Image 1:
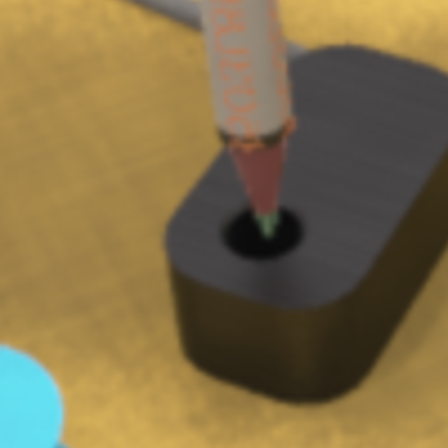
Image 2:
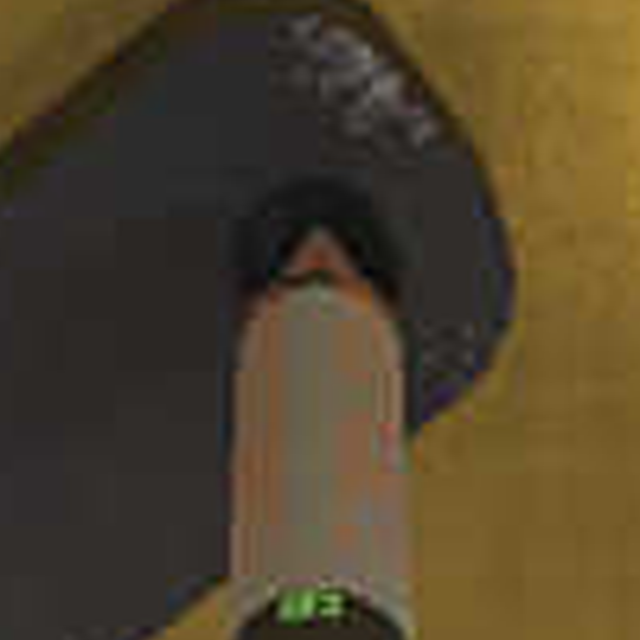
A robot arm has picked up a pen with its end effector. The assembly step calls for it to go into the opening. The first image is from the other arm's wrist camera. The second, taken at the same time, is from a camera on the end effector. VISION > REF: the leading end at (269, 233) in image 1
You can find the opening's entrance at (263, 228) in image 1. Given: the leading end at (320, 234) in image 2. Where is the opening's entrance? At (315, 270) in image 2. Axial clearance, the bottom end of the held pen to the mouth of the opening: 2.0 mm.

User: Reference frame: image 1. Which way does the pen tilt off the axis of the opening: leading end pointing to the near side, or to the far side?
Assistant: near side
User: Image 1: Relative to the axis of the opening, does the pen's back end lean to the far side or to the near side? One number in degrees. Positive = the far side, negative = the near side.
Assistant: 9
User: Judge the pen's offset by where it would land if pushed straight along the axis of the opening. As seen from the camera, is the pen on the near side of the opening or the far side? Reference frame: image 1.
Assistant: near
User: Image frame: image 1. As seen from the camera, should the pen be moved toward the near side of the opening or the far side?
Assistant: far
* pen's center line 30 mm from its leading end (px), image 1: (247, 64)
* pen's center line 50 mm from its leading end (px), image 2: (320, 565)
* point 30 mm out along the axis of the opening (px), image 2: (331, 387)
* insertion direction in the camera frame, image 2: [-0.03, -0.49, 0.87]
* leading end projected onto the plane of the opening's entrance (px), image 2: (319, 228)
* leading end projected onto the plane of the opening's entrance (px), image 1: (270, 242)
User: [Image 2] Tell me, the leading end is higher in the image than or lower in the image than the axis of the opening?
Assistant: higher
